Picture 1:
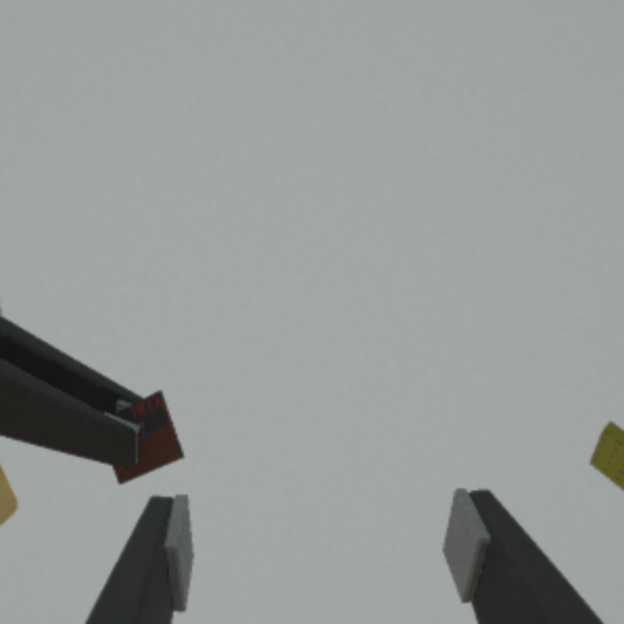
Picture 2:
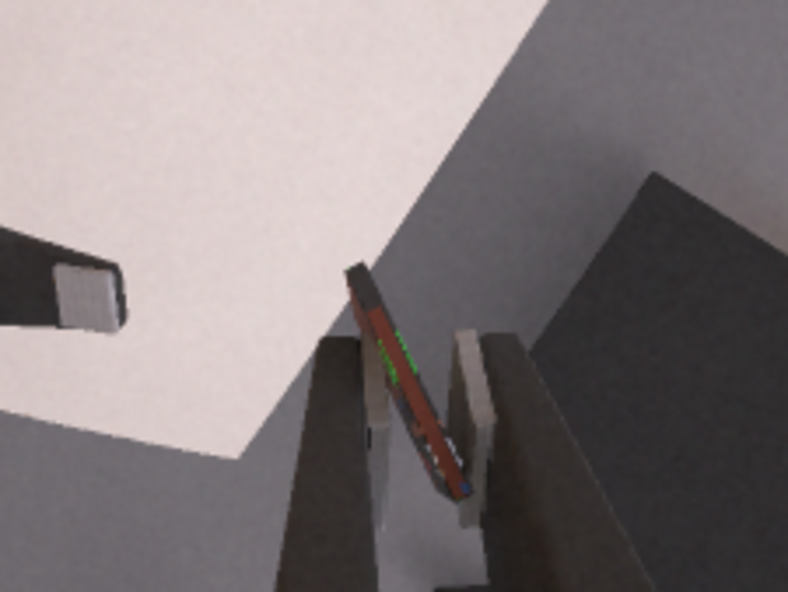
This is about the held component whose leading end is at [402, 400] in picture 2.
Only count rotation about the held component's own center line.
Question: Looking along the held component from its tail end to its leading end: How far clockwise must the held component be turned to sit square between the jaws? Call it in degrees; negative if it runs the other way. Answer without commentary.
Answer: 24
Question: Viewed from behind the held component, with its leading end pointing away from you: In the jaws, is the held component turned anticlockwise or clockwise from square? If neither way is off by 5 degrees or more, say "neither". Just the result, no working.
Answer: Anticlockwise
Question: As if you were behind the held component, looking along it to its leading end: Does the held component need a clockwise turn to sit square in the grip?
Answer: Yes
